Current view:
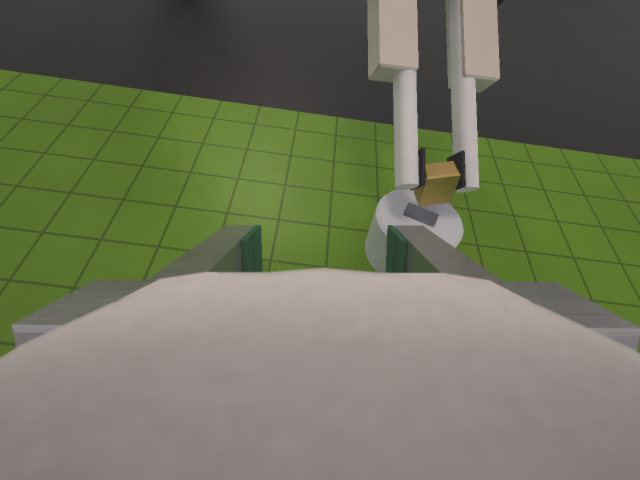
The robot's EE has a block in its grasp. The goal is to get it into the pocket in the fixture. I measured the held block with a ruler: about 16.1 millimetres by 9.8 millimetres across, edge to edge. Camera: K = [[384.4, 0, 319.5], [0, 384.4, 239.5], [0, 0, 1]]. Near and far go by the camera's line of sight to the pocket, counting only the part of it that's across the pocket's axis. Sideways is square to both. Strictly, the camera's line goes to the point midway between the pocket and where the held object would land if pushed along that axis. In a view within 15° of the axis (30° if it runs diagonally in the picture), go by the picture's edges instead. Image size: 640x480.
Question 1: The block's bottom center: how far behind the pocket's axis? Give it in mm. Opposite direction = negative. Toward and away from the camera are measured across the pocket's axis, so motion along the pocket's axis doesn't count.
+4
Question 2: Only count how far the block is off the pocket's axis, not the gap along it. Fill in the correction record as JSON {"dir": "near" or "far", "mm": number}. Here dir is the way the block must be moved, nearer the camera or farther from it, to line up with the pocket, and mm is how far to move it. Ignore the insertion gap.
{"dir": "near", "mm": 4}
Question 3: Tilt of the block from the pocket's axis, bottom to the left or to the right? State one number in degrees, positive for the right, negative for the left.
+6
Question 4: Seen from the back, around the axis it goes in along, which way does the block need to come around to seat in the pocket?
Clockwise
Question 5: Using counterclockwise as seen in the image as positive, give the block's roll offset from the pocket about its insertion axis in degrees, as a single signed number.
33
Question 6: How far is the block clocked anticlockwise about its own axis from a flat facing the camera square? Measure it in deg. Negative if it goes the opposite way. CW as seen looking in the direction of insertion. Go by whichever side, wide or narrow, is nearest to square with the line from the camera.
+29
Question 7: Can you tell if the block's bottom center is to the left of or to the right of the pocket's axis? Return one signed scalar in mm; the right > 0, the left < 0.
+1
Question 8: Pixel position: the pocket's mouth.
(421, 214)
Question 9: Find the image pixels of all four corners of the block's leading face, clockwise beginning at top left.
(415, 194), (442, 191), (448, 202), (420, 206)
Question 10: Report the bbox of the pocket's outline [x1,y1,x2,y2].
[402, 202, 439, 227]
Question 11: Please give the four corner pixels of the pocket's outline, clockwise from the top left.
(408, 202), (439, 214), (434, 227), (402, 214)
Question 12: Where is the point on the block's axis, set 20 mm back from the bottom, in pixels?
(440, 169)
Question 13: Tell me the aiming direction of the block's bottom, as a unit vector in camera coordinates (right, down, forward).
[0.03, 0.60, 0.80]
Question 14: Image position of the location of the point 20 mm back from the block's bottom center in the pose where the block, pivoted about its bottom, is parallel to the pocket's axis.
(446, 168)
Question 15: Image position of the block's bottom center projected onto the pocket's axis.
(426, 202)
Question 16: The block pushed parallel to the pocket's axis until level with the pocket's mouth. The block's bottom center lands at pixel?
(426, 210)
